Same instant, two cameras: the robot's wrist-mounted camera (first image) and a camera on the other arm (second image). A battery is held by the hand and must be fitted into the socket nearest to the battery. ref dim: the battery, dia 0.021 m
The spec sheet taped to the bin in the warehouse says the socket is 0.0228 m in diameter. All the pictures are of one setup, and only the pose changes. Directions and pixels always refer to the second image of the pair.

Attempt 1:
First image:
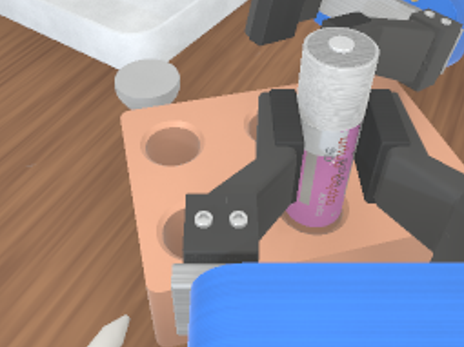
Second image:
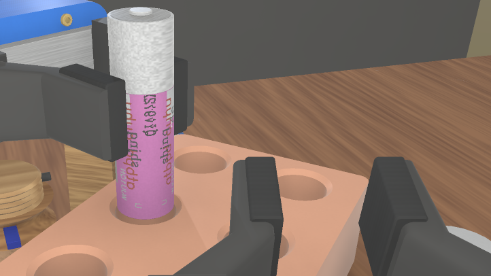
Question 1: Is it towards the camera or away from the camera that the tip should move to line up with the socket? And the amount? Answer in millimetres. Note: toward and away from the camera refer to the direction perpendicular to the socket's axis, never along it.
0.0 mm
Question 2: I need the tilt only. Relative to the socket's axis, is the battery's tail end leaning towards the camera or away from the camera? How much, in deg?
0°
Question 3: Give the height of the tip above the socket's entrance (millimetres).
0.2

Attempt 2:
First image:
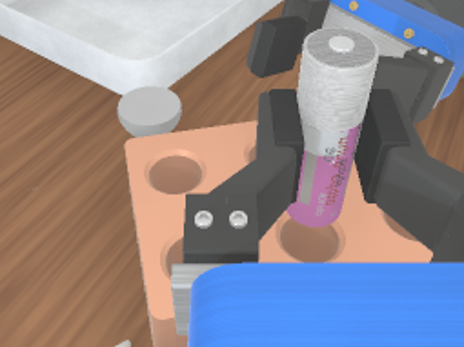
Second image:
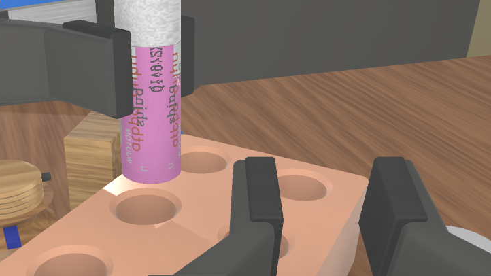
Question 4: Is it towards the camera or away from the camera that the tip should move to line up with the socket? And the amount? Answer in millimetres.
1.2 mm away
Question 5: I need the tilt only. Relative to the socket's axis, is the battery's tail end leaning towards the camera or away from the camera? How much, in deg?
2° away
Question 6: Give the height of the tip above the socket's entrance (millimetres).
14.8

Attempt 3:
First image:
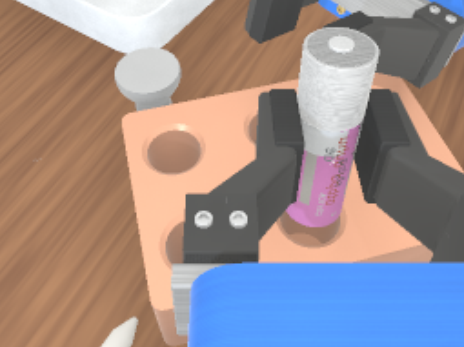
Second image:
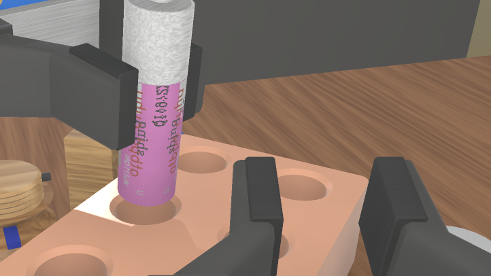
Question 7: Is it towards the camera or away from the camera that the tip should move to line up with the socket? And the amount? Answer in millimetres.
0.4 mm away
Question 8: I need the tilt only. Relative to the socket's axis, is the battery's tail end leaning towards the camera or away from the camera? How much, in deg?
7° towards
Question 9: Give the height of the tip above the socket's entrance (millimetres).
7.0
